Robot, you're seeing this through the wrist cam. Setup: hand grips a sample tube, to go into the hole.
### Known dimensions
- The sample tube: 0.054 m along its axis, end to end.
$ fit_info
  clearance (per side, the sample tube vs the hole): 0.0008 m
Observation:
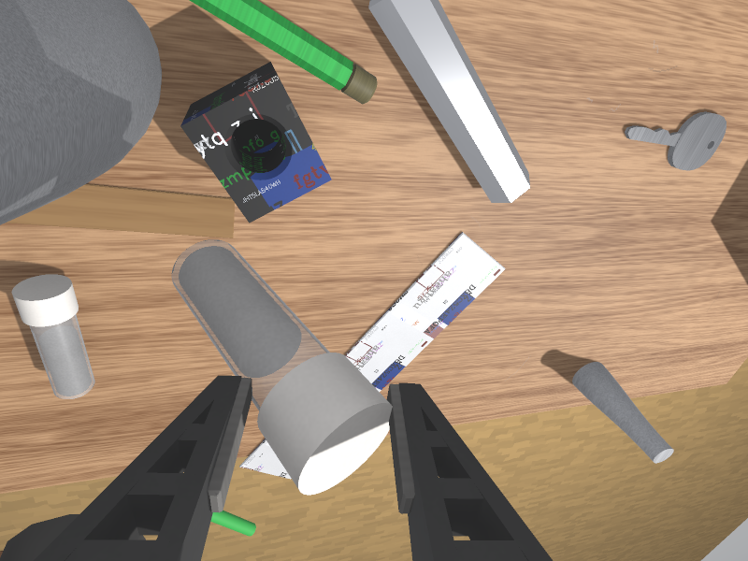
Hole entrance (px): (259, 148)
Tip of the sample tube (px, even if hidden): (205, 267)
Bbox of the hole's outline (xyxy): [230, 120, 286, 174]
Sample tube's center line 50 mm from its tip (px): (336, 431)
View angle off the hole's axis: 16 degrees
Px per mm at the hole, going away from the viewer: 3.3
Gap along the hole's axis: 48.3 mm
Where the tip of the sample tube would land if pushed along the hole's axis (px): (215, 188)
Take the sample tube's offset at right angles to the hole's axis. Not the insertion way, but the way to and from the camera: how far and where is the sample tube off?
14.2 mm too far from the camera
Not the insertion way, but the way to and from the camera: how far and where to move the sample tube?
14.2 mm closer to the camera
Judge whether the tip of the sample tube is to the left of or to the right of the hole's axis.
Left
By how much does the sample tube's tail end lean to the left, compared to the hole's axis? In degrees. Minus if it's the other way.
-26
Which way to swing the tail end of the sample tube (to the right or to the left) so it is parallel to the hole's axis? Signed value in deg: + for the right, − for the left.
-26
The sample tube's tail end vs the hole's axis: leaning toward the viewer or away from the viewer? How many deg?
Away, 3 degrees
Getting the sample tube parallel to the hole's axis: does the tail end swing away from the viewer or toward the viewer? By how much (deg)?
Toward, 3 degrees
